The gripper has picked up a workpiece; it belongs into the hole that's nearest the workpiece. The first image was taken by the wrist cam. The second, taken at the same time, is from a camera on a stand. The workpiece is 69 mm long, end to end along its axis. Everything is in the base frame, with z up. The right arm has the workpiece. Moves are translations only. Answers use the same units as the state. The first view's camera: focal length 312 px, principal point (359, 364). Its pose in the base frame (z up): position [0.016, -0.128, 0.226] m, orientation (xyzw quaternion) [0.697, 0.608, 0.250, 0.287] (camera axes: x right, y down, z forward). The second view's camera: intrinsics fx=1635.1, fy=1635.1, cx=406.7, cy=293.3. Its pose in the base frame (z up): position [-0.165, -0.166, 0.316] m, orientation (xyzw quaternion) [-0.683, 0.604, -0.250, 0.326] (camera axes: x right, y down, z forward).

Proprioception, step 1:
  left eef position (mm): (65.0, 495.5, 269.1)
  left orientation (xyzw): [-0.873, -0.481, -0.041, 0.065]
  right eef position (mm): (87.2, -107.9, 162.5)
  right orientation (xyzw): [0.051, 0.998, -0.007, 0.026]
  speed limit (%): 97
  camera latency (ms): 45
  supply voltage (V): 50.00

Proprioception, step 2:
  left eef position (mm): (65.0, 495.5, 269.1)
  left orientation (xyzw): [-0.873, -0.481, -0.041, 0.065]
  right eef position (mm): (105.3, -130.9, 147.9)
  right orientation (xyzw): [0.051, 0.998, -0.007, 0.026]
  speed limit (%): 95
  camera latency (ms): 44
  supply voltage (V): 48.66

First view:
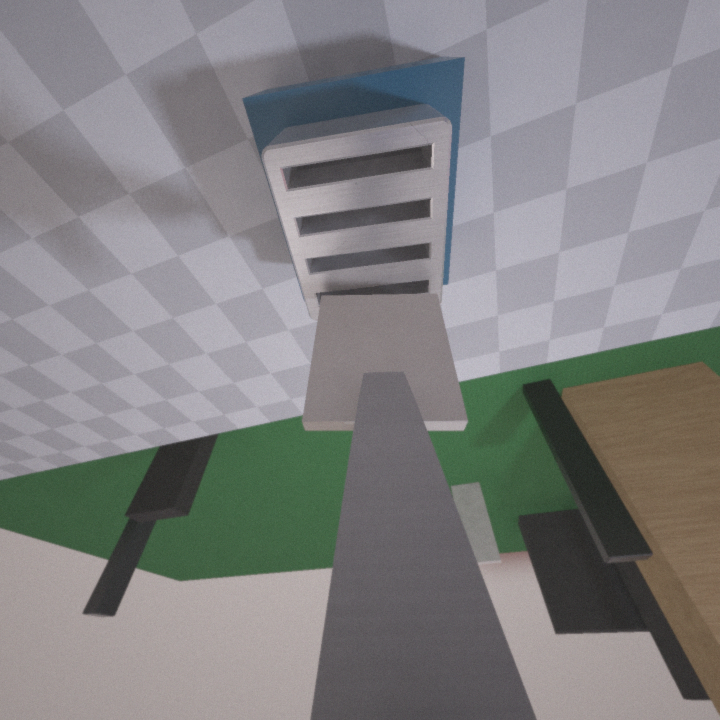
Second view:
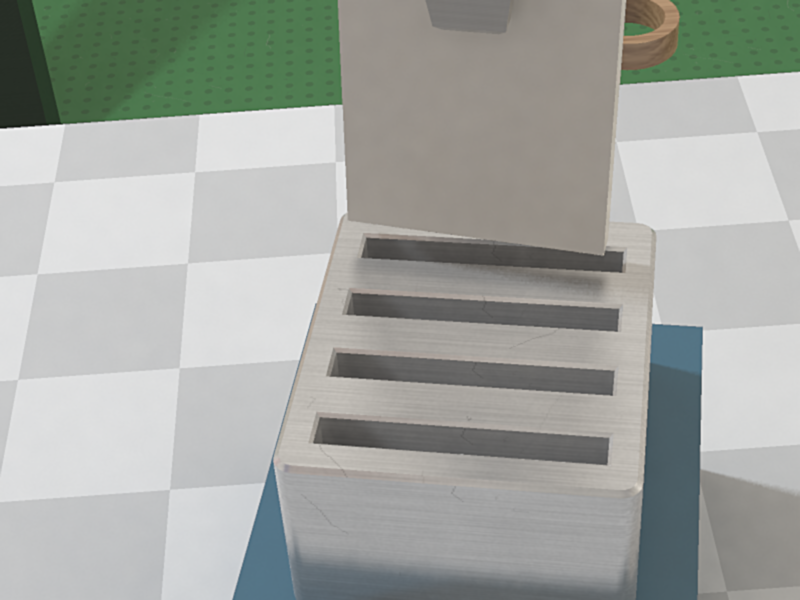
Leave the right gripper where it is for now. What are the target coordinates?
(105.3, -130.9, 147.9)
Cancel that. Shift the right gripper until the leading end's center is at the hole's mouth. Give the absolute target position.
(105.2, -134.0, 142.0)
